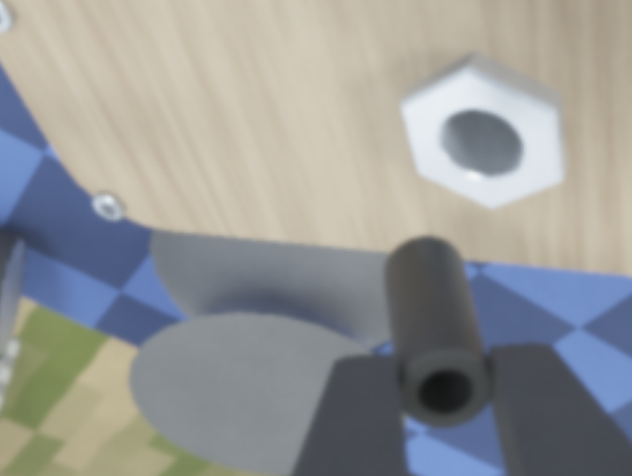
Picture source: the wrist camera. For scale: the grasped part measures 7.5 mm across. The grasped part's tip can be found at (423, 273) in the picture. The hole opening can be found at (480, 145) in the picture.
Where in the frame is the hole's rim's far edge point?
(468, 174)
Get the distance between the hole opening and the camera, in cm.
10.5 cm
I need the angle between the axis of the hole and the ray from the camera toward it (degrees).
46°
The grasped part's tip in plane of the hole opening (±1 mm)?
No
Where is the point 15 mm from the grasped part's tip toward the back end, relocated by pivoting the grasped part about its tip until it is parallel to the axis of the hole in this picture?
(370, 406)
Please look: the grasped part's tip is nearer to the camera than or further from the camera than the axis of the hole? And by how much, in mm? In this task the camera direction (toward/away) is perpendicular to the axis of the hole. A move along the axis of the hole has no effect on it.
Further, 3.8 mm
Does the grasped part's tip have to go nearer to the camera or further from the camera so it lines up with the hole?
Nearer
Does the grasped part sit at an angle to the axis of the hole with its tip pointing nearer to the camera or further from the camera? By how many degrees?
Further, 28°
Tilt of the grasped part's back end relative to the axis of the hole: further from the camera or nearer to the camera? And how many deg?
Nearer, 28°
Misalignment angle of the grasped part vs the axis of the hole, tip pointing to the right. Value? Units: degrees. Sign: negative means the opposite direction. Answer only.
-16
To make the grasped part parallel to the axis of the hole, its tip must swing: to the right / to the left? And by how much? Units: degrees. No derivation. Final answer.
Right, 16°
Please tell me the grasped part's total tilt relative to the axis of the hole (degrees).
31°
